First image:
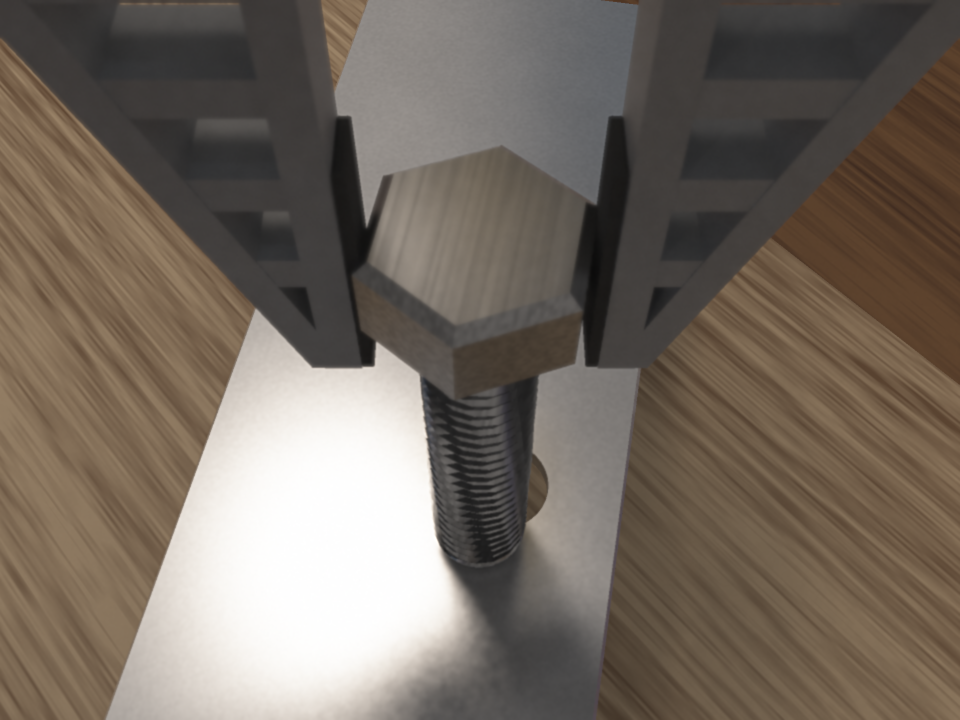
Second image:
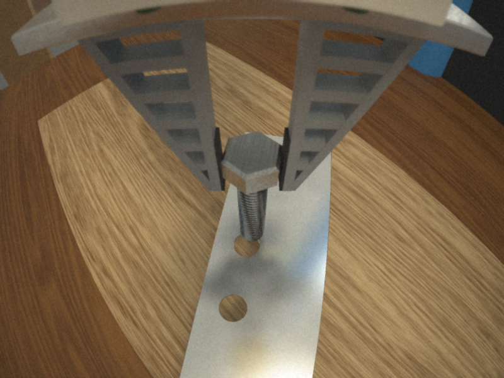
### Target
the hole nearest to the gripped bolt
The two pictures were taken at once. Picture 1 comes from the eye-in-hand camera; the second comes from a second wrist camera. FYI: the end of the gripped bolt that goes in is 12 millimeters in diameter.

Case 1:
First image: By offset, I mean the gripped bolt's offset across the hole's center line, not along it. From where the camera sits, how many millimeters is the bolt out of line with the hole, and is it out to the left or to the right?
3 mm, to the left
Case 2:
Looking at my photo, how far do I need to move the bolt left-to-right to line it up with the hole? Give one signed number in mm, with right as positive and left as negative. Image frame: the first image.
+3 mm
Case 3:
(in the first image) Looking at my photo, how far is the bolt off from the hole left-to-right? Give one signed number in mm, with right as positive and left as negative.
-3 mm
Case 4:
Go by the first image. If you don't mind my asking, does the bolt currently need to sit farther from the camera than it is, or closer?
farther
